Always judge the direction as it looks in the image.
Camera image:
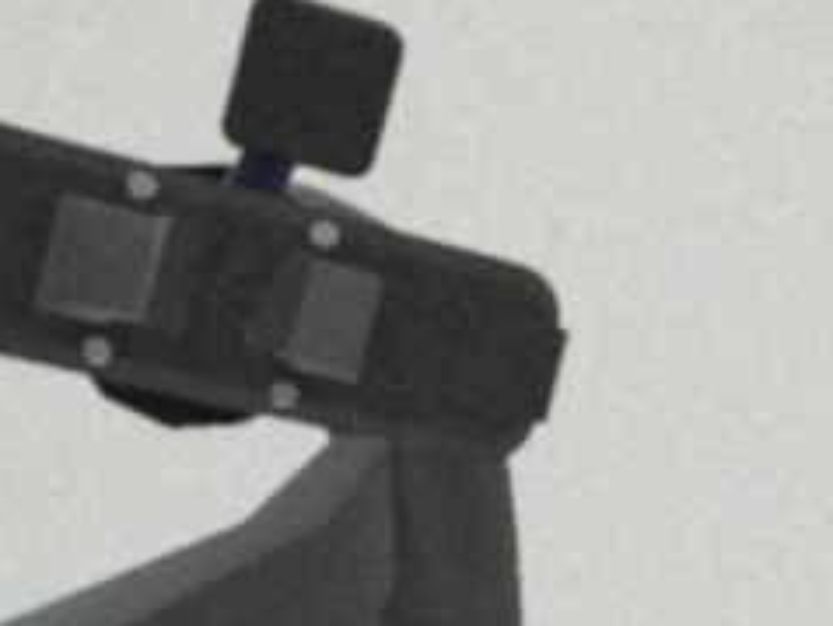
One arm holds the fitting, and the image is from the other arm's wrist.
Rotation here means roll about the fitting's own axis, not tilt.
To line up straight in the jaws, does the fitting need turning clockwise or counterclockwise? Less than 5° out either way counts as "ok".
counterclockwise

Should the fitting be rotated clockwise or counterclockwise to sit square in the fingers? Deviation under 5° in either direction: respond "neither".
counterclockwise
